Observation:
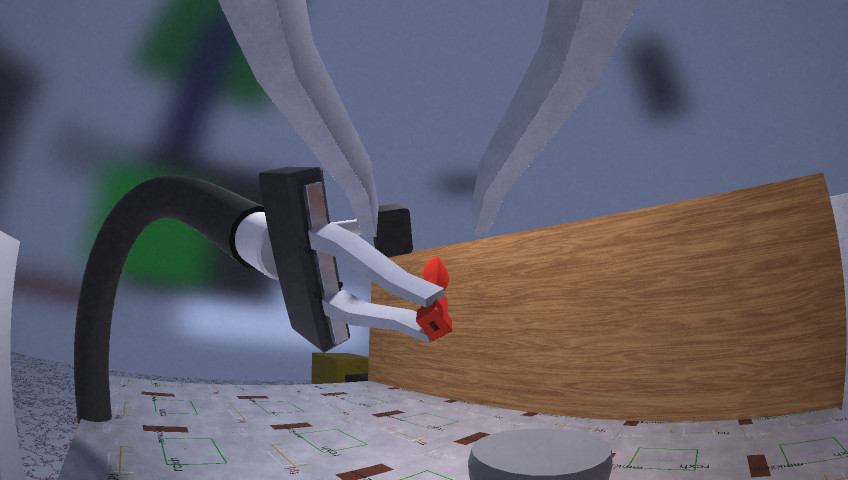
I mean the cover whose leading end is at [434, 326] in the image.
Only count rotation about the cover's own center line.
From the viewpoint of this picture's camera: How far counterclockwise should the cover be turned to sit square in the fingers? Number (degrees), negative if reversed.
-30

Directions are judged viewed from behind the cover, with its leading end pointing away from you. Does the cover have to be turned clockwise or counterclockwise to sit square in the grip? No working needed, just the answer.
counterclockwise

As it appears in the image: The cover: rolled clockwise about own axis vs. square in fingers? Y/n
no

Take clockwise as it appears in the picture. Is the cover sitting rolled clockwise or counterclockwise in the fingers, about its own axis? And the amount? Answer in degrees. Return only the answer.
counterclockwise, 30 degrees
